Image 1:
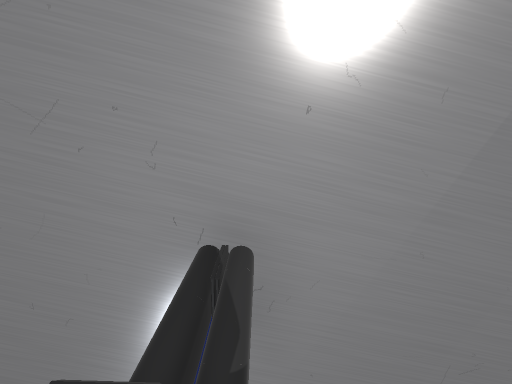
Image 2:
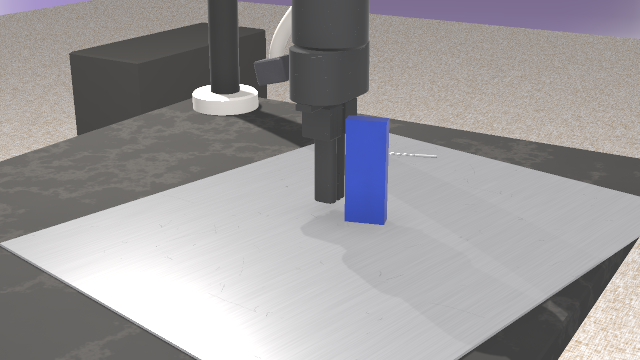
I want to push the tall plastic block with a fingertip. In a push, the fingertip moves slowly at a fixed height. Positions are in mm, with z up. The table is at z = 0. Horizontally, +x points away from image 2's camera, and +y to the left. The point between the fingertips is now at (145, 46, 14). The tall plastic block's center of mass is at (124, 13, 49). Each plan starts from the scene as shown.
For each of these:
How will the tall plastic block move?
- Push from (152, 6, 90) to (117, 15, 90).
It starts to tip over.
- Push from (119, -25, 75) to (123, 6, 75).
It starts to tip over.
